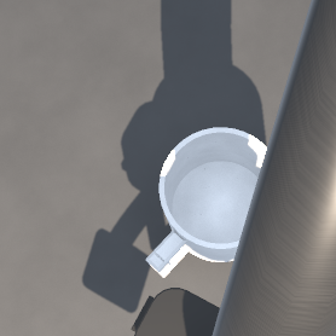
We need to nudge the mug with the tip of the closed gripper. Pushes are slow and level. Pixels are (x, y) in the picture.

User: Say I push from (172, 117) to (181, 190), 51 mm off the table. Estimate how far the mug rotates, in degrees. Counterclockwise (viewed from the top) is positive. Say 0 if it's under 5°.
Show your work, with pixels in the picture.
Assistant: In the picture, it goes mostly down.
The center of mass is at (215, 206).
The push's line passes left of the center of mass.
Pushing down, left of the center of mass, turns it counterclockwise.
Answer: 31
